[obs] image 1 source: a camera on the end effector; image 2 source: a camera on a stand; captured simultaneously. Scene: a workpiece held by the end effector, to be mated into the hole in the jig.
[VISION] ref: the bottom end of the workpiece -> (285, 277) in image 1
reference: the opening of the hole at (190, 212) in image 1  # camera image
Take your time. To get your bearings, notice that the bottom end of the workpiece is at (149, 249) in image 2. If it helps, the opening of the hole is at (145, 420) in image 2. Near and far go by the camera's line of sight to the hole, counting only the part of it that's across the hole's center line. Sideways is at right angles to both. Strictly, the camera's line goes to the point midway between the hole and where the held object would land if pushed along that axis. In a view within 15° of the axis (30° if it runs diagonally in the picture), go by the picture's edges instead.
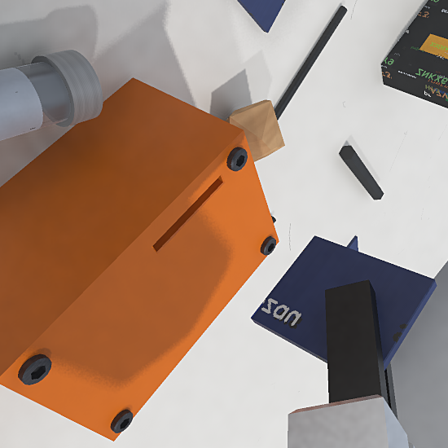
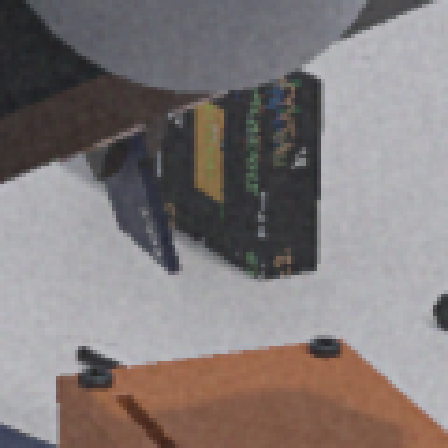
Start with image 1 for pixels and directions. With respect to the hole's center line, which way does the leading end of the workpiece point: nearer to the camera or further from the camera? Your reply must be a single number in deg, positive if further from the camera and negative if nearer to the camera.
16.1

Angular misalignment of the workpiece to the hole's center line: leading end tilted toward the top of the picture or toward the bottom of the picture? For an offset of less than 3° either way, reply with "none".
down

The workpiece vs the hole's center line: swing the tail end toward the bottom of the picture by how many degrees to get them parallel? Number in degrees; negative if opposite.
5.1
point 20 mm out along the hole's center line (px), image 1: (251, 248)
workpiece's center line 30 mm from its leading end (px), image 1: (396, 328)
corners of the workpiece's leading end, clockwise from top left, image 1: (314, 235), (317, 240), (254, 322), (249, 317)
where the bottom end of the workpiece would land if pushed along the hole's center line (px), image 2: (149, 424)
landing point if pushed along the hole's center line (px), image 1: (186, 217)
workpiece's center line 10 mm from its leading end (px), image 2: (133, 195)

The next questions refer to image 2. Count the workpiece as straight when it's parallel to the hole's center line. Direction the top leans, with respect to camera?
Toward the camera.
